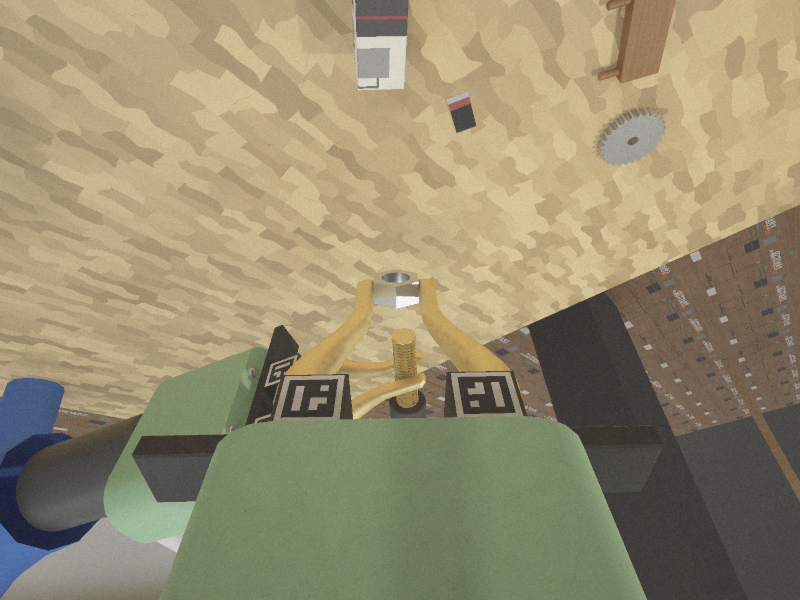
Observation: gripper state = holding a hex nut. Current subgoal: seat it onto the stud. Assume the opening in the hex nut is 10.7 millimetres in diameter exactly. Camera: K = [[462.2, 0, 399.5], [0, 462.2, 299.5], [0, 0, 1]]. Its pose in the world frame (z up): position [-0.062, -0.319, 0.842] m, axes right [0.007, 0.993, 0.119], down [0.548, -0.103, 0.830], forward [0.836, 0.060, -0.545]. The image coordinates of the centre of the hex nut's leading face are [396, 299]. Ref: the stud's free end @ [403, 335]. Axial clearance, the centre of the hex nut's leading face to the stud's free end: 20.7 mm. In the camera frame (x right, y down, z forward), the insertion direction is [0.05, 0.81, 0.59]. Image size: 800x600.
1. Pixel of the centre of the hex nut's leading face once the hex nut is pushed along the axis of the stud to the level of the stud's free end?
[399, 341]

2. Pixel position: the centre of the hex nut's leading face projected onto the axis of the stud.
[401, 293]

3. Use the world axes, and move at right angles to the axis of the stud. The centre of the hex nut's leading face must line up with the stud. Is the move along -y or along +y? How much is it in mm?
+y, 2 mm

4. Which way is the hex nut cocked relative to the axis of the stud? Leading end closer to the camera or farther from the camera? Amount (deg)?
closer, 13 degrees

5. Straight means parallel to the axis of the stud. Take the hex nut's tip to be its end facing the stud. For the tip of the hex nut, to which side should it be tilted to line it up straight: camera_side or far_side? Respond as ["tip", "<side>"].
["tip", "far_side"]

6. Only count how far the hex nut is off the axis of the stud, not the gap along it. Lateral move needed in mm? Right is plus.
2 mm

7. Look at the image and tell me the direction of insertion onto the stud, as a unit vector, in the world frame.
[0.94, 0.00, 0.35]

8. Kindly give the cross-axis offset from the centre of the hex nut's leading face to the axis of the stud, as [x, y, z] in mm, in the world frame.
[1.1, 2.3, -3.0]

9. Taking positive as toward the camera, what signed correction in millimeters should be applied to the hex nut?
-3 mm

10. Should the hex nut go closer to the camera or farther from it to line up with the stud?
Farther

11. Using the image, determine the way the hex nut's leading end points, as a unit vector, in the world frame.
[0.83, -0.06, 0.55]

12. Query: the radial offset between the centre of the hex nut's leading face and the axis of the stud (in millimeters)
4 mm
